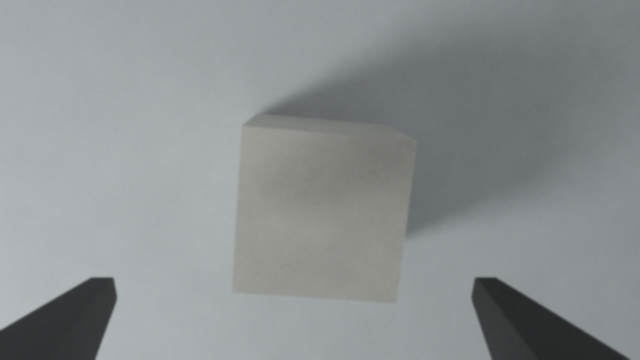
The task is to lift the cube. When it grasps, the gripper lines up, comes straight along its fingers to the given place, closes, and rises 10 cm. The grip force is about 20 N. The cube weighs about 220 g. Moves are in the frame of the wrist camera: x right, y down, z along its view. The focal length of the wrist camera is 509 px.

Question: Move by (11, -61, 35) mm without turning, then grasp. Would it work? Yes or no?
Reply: No

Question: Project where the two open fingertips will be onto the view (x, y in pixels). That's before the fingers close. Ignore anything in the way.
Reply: (182, 100) and (473, 105)
